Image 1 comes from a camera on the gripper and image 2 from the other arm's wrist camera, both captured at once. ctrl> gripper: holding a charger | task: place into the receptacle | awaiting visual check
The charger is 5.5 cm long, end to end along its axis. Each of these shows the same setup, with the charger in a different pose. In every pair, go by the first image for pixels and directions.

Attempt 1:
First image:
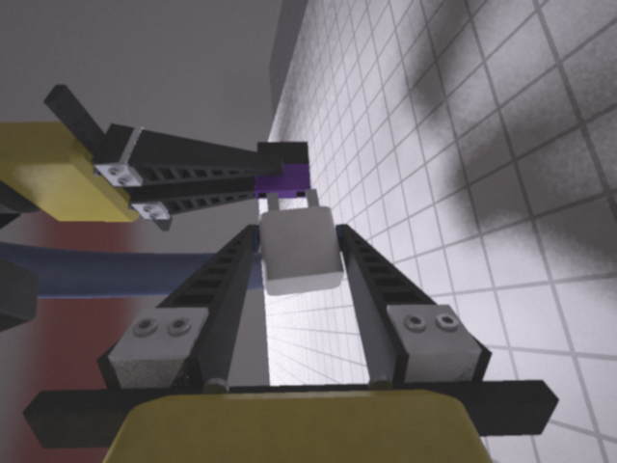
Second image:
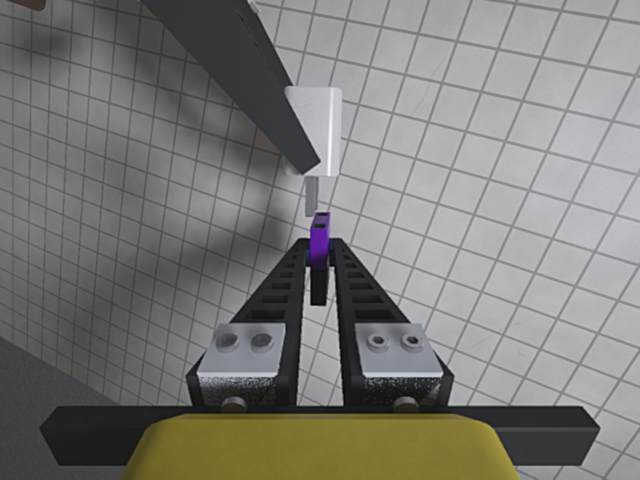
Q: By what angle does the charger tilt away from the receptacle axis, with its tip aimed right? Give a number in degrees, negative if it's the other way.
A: -5
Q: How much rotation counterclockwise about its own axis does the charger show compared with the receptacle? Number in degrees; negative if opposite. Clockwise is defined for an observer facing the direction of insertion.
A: 0
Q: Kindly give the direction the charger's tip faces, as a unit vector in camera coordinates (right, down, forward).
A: [-0.14, -0.87, 0.48]

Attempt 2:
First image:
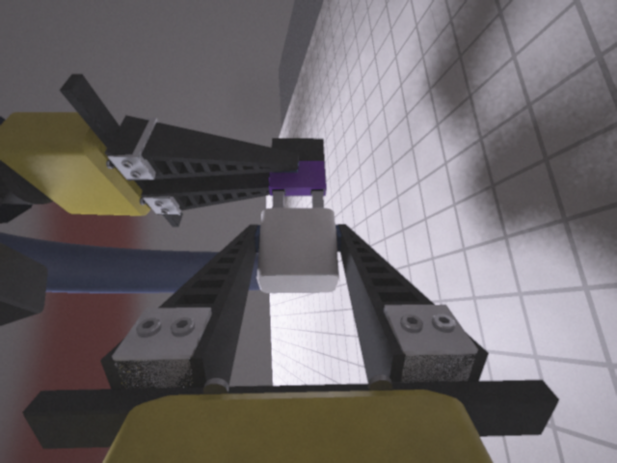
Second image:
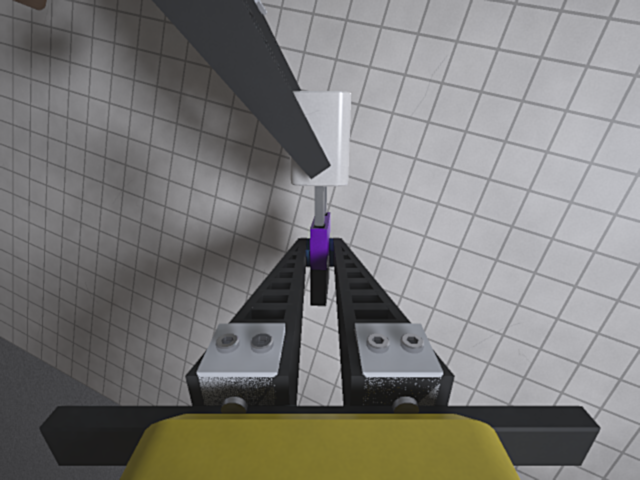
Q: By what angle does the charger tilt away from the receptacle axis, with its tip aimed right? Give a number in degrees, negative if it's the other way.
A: 0
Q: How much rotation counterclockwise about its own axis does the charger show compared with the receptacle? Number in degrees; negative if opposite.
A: 0
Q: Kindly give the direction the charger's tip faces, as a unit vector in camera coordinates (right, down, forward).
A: [-0.02, -0.86, 0.51]

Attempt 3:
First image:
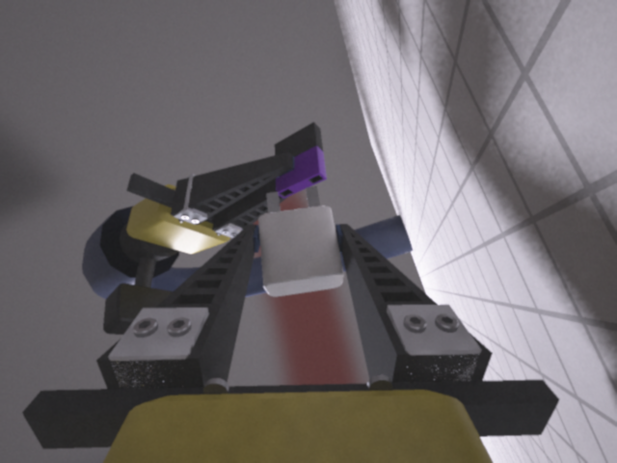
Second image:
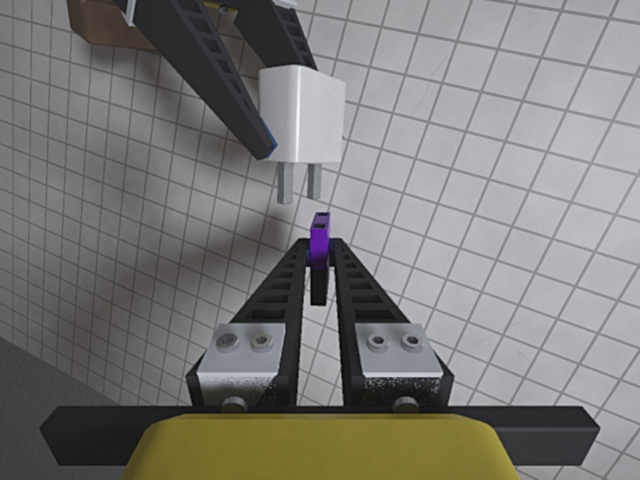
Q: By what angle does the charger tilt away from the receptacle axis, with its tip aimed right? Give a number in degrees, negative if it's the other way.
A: -4
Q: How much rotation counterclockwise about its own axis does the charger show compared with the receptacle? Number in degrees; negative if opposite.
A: -32
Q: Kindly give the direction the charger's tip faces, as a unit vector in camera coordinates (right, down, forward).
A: [-0.14, -0.89, 0.43]
